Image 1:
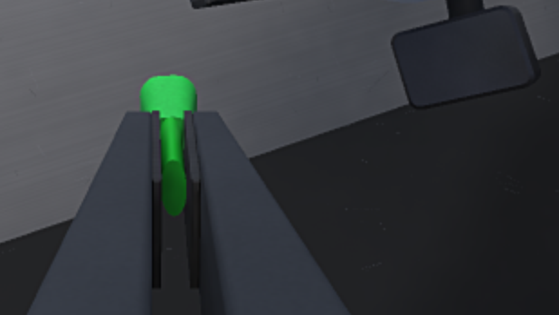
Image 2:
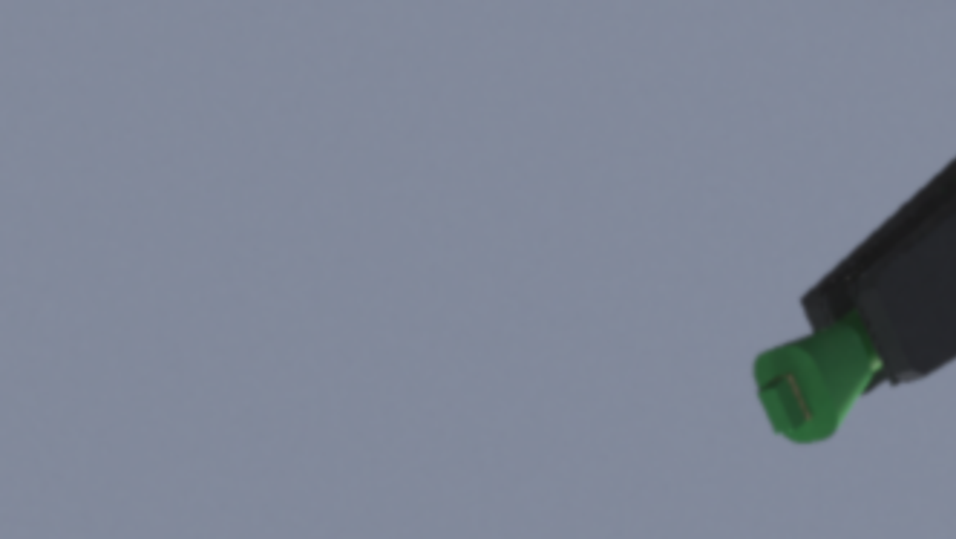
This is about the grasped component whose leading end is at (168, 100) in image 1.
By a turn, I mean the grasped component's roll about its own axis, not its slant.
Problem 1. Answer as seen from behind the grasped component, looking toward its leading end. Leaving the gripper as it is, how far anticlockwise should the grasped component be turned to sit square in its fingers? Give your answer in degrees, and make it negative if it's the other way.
-2
